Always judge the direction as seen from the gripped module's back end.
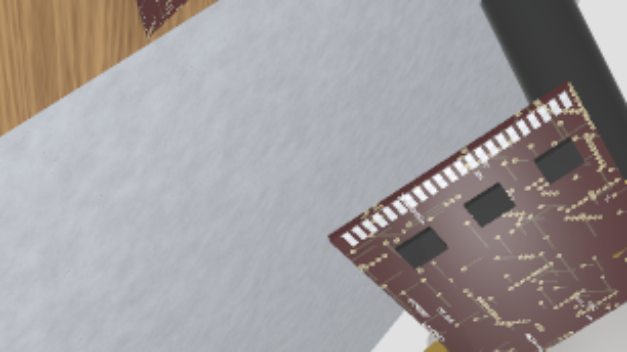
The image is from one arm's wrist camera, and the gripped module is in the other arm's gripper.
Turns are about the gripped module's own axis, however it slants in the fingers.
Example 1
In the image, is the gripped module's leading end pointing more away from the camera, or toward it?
Toward
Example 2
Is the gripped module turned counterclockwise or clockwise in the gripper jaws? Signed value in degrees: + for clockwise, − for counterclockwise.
-13
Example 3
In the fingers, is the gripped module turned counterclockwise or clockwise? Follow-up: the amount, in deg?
Counterclockwise, 13°
